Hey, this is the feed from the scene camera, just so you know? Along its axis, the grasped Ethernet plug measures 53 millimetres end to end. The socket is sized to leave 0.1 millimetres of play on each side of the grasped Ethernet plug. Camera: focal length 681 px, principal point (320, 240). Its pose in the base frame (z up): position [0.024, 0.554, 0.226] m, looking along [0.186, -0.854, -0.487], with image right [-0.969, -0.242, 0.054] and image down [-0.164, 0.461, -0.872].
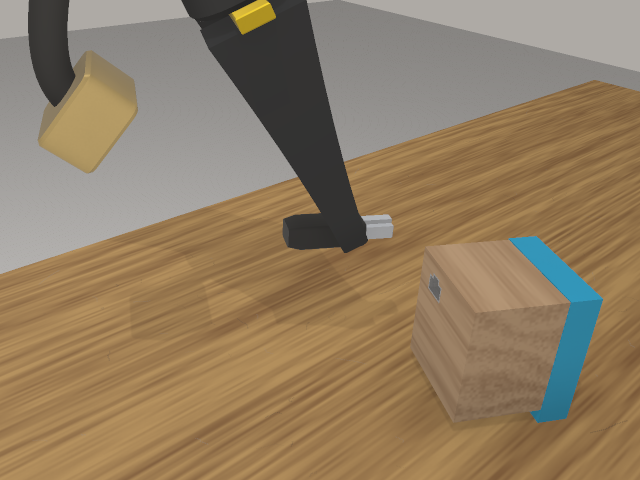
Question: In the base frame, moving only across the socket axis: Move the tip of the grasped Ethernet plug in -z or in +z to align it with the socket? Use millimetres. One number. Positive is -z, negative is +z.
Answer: 11.9
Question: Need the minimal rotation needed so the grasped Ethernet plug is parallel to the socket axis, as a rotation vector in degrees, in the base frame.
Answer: [0, 1, 0]
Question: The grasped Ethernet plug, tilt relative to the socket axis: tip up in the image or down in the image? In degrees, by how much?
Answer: 0.5 degrees down
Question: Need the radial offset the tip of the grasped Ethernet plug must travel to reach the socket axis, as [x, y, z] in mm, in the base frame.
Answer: [-19.1, 35.8, -11.9]
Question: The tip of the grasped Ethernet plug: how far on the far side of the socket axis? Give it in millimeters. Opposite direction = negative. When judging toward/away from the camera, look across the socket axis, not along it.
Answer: 28.0
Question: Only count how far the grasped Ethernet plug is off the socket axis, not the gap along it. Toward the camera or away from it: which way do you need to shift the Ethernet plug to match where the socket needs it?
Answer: Toward
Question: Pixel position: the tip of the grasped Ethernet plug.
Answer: (389, 226)
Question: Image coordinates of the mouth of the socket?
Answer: (434, 288)
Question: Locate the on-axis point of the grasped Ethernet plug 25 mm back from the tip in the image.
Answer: (341, 229)
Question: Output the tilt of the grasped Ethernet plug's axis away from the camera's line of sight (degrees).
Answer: 69.6
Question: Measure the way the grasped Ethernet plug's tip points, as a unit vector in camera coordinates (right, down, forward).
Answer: [0.97, -0.06, 0.25]
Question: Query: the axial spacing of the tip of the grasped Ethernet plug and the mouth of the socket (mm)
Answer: 9.6
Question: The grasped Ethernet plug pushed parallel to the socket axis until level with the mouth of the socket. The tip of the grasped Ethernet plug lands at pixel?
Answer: (407, 225)
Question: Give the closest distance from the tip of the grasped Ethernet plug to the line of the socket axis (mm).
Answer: 42.2
